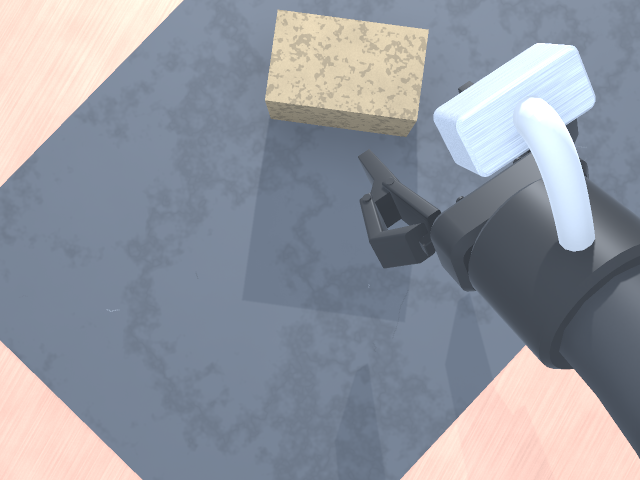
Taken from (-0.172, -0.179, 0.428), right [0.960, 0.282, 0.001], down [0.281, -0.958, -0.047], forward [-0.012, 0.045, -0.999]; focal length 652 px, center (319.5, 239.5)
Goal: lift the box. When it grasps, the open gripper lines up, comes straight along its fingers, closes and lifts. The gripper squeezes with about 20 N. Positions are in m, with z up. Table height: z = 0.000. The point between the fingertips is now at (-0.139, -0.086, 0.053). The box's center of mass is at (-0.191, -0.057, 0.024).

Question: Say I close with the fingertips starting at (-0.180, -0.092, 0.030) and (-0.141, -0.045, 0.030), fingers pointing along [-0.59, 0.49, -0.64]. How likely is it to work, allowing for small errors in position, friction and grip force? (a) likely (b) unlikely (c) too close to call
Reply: b
